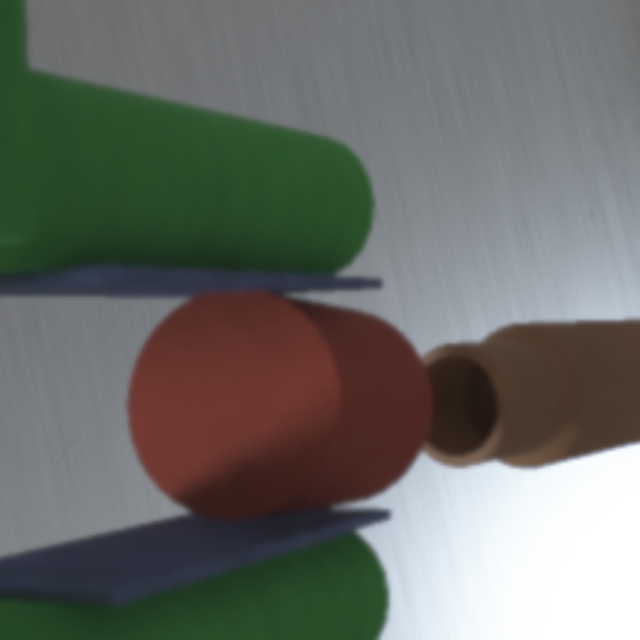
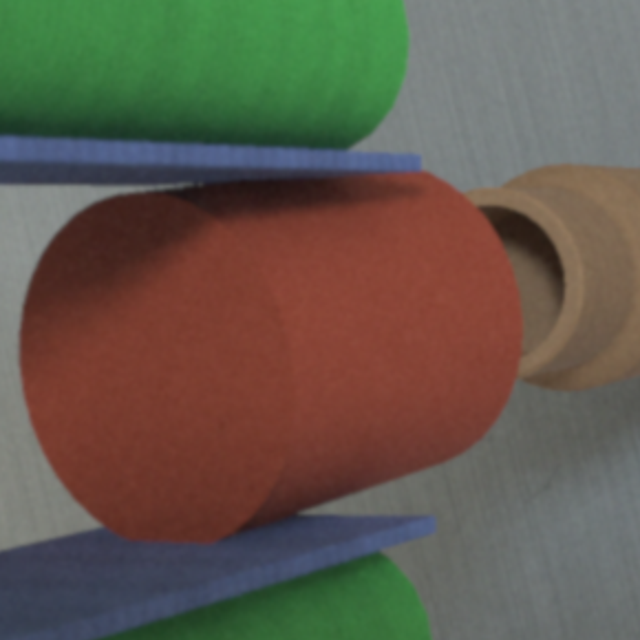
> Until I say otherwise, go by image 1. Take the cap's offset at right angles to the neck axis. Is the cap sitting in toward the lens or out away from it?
out
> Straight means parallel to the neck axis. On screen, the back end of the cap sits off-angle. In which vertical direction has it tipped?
Up
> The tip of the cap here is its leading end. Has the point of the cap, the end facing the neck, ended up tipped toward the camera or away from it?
Away from it
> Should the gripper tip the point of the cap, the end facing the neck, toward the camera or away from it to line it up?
Toward the camera
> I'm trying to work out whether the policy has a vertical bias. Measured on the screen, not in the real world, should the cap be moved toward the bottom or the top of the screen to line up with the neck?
Bottom
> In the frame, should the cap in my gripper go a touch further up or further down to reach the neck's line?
down
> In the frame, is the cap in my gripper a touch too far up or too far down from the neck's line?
up
